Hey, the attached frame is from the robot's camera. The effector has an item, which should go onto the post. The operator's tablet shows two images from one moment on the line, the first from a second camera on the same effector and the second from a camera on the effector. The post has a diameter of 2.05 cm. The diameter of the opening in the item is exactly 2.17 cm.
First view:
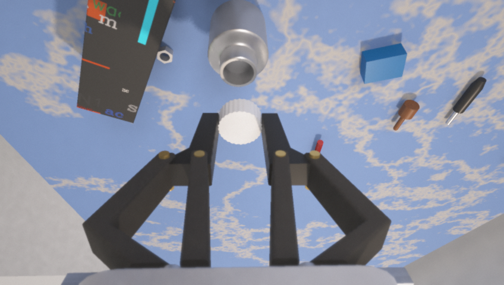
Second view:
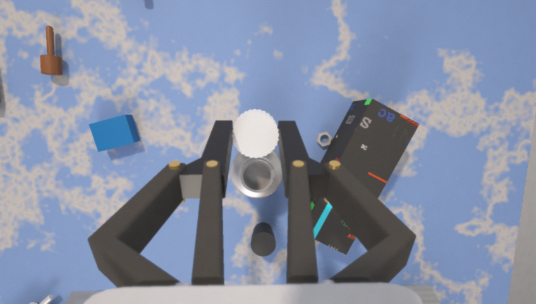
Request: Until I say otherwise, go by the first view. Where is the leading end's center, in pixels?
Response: (240, 115)

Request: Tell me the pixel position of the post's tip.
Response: (238, 73)

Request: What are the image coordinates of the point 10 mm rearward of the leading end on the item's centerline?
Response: (240, 126)

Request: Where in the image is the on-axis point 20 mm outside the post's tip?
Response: (238, 99)

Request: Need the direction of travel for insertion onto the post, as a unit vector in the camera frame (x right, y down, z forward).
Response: [-0.03, -0.80, 0.60]

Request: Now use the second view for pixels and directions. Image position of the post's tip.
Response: (257, 176)

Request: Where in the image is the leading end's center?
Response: (255, 131)

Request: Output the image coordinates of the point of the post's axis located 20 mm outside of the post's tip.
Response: (256, 183)

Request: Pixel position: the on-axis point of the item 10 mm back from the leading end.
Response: (255, 134)

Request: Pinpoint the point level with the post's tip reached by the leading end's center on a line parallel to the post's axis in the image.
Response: (255, 130)

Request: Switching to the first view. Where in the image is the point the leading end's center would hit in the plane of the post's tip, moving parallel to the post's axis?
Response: (240, 108)

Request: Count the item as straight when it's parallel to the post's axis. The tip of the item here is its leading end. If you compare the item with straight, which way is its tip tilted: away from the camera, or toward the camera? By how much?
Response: Away from the camera, 9 degrees

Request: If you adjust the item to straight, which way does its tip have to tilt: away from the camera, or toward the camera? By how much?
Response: Toward the camera, 9 degrees

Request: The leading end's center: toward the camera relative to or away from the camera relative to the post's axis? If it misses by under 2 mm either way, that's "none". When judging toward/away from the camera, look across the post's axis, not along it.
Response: Away

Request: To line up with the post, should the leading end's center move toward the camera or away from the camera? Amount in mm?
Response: Toward, 27.7 mm

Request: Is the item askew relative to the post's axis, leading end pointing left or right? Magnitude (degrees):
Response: 0°

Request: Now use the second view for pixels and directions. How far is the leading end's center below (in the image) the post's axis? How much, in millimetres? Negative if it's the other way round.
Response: -27.7

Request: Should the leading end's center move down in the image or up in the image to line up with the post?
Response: Down
